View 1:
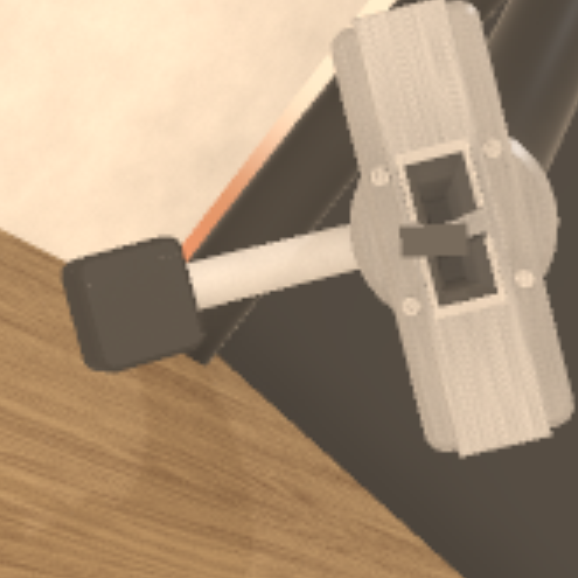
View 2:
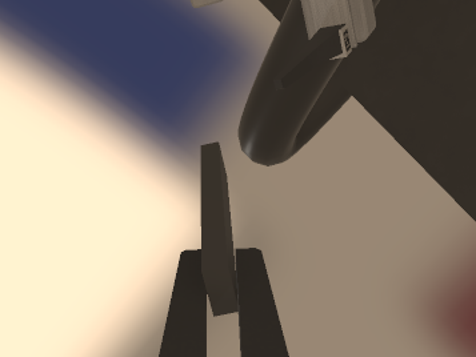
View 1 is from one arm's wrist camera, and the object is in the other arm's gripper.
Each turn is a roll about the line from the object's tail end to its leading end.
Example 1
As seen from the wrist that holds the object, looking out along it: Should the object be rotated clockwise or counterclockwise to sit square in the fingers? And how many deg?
clockwise, 11°
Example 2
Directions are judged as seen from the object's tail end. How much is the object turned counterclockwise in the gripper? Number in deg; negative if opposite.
11
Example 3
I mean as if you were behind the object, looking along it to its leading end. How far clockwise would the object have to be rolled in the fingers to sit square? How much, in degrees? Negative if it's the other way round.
11
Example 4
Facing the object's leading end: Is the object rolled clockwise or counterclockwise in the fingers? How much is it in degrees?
clockwise, 11°
